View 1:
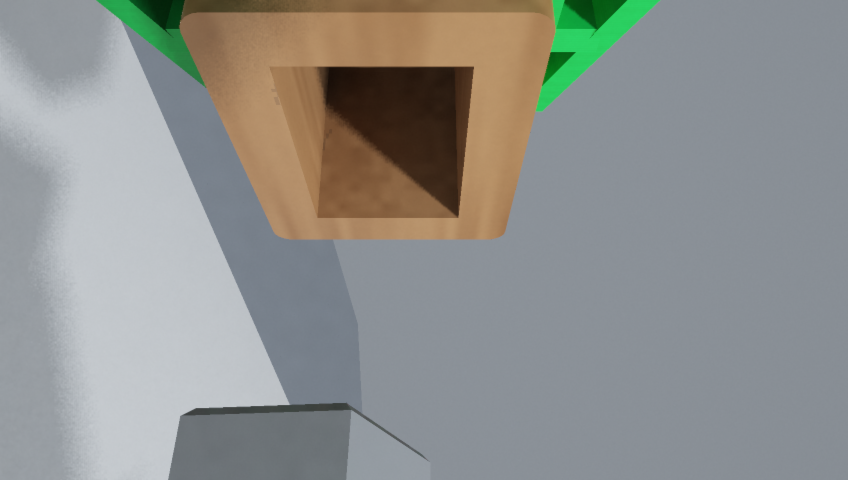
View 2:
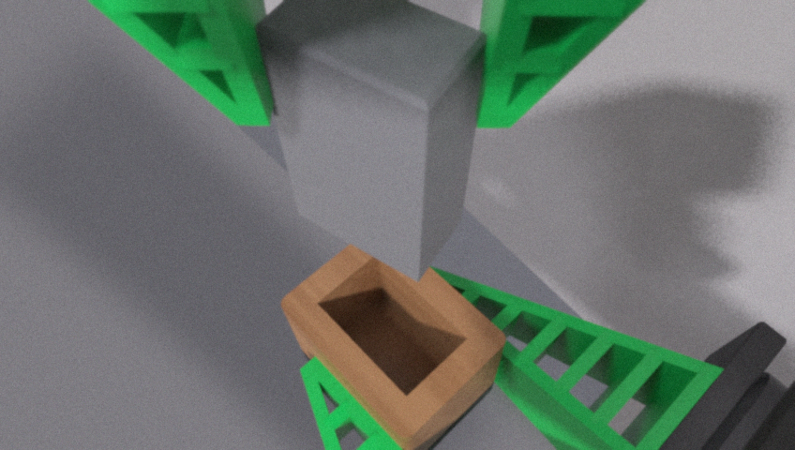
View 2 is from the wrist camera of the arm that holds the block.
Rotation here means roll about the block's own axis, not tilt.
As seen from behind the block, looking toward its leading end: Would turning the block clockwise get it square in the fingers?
No

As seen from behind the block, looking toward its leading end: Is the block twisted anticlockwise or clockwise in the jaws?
Clockwise

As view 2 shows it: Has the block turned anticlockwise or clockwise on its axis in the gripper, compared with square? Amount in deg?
32° clockwise

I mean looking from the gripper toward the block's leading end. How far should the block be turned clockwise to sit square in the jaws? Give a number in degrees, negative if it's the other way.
-32
